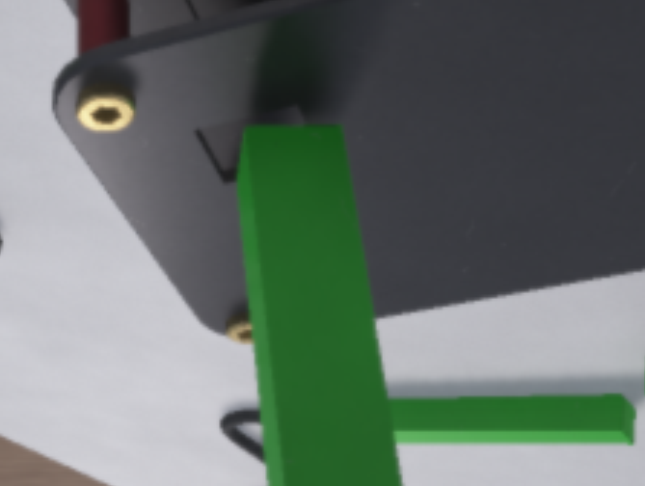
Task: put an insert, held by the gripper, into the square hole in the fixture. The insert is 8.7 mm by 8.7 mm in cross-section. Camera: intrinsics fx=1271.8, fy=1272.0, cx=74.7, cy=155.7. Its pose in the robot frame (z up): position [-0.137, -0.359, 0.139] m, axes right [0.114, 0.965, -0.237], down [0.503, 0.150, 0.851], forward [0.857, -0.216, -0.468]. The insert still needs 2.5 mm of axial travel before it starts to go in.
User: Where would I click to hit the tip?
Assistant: (287, 152)

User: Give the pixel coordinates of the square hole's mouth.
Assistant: (259, 146)

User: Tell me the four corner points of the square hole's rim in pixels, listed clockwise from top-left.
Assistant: (193, 130), (297, 105), (322, 162), (223, 184)

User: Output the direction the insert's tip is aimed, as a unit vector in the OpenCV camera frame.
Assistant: [-0.01, -0.80, 0.60]

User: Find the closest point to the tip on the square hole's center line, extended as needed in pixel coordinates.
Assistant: (261, 168)

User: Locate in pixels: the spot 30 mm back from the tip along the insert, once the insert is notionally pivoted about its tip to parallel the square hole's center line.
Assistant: (326, 467)

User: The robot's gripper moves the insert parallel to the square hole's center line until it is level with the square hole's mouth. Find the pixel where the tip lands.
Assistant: (284, 130)

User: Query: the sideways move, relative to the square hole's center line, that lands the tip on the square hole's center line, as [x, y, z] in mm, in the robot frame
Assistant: [2.4, -2.2, 0.8]

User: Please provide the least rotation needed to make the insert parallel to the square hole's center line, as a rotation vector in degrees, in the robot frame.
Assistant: [0, 2, -1]

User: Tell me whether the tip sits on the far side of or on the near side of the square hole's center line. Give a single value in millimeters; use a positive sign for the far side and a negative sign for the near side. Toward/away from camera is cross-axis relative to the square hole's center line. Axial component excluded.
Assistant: -2.2

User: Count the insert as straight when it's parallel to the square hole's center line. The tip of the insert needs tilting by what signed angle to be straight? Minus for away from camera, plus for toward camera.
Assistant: +2°

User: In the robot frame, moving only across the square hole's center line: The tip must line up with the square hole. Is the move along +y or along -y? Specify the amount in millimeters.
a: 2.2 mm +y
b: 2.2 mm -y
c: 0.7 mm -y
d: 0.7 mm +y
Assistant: b

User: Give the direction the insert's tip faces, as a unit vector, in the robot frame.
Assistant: [0.11, -0.26, -0.96]

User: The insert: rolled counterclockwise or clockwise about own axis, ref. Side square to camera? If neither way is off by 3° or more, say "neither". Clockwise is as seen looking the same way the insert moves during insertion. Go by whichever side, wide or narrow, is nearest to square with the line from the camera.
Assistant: Clockwise

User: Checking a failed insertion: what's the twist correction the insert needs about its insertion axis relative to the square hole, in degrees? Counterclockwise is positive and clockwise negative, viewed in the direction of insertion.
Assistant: 21°

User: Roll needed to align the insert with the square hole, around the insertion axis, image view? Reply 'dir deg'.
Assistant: ccw 21
